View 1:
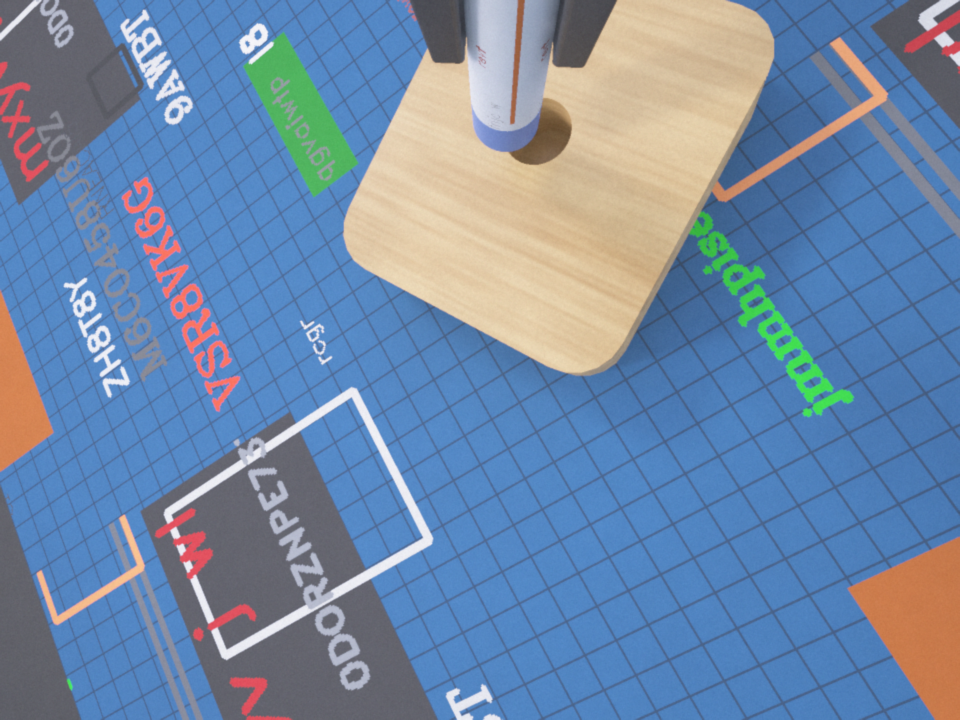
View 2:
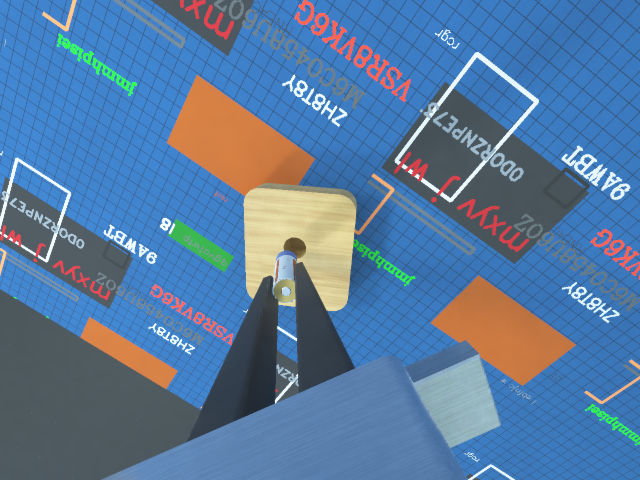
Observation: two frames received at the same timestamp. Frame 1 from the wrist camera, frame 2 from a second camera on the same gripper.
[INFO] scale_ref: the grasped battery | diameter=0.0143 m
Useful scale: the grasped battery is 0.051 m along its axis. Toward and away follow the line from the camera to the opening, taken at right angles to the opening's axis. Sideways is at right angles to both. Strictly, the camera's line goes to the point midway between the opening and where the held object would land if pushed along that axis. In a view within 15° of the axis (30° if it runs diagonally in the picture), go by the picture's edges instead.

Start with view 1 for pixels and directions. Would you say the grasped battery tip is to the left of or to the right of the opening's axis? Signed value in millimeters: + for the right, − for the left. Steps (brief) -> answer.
Tip at (505, 120), opening at (537, 131)
Gap along the axis ≈ 11.9 mm
Pushed straight in, it lands at (517, 144)
Its miss has a component of 23.3 px to the left
Scale that way ≈ 4.35 px/mm
Offset = 23.3 / 4.35 = 5.4 mm
Final answer: -5.4

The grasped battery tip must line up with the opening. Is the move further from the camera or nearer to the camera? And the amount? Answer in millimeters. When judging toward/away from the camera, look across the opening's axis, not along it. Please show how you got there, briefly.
View 1: tip at (505, 120), opening at (537, 131)
View 2: tip at (286, 260), opening at (294, 248)
Let g be the gap along the axis, d the offset away from view 1's camera, and s the offset to the right in view 1
s ≈ -5.4 mm
In view 1 it looks 4.9 mm out along the axis: 0.46 g + 0.89 d + 0.04 s = 4.9
In view 2 it looks 9.9 mm out along the axis: 0.42 g - 0.18 d - 0.89 s = 9.9
Solving: g = 11.9 mm, d = -0.4 mm
Final answer: Further, 0.4 mm

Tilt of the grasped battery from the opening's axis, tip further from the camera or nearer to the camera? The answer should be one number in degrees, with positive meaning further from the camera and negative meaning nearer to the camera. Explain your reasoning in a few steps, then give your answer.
Tip at (505, 120)
30 mm back along its center line: (509, 36)
If it were straight, that would be at (462, 36)
The difference has a component of 19.6 px nearer to the camera
At about 5.38 px/mm, that's 19.6 / 5.38 = 3.6 mm
Its tail end leans asin(3.6 / 30) = 7° that way, so its tip points further from the camera
Final answer: 7
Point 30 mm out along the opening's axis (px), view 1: (507, 58)
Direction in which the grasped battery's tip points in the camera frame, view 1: [0.02, 0.06, 1.00]
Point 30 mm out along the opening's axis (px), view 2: (284, 266)
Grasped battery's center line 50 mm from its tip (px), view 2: (286, 290)
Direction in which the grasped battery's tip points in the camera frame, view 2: [-0.12, -0.24, 0.96]
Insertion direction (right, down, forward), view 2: [0.13, -0.32, 0.94]
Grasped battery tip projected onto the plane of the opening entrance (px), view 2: (290, 253)
